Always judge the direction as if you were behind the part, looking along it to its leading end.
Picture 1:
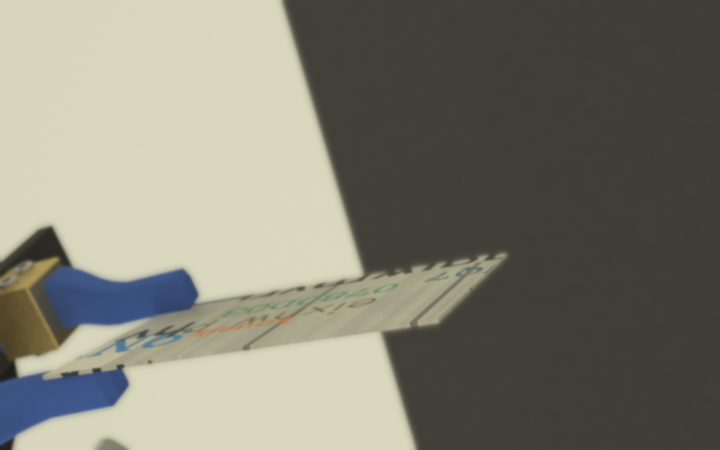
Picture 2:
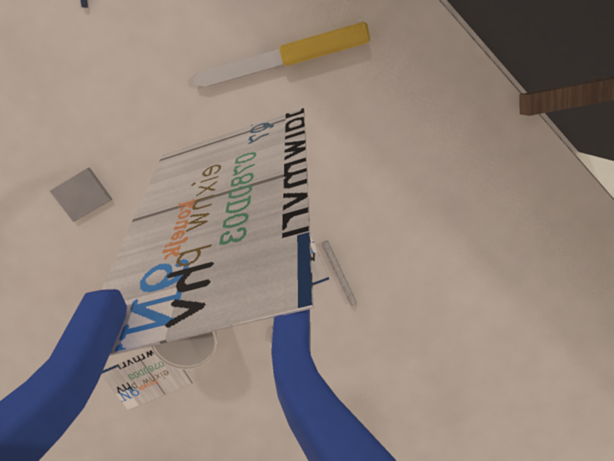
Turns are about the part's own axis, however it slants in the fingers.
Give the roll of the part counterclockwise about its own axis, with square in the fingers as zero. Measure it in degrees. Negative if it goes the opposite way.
15
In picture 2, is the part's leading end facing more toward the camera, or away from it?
away
